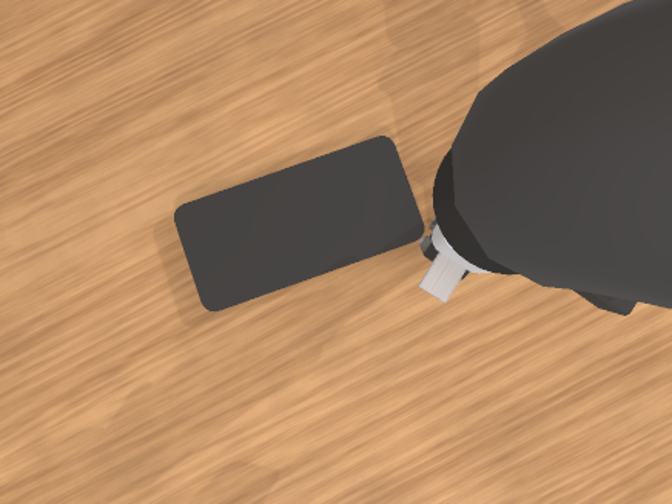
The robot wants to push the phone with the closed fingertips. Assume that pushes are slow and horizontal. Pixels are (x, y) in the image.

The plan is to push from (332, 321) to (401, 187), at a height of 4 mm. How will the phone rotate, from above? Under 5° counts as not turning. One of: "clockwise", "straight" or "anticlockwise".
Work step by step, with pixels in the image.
In the image, it goes mostly up.
The center of mass is at (299, 223).
The push's line passes right of the center of mass.
Pushing up, right of the center of mass, turns it counterclockwise.
Answer: anticlockwise
